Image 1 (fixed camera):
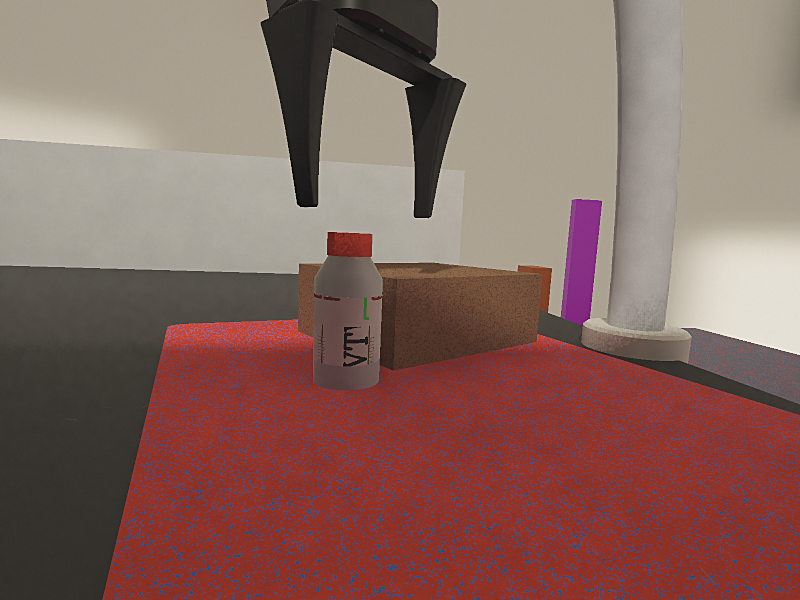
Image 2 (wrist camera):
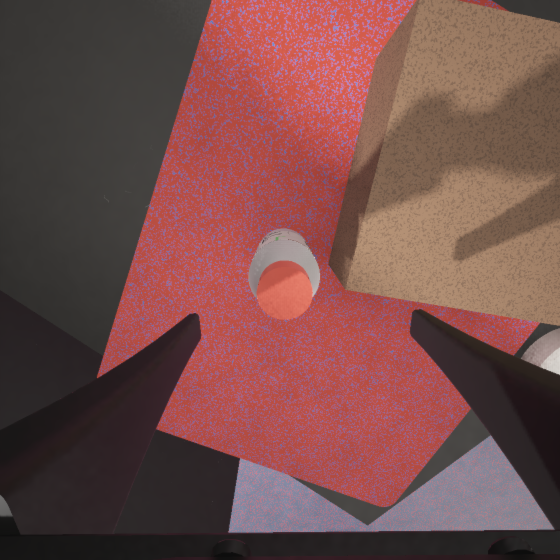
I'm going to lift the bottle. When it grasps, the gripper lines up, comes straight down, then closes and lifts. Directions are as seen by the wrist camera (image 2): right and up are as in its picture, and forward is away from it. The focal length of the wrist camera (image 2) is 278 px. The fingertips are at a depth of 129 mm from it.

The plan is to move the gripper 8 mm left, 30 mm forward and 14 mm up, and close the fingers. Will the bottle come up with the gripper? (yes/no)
yes

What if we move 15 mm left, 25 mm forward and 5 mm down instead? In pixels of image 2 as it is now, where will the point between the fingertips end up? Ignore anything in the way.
(273, 324)

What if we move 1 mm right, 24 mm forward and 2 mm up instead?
(303, 312)
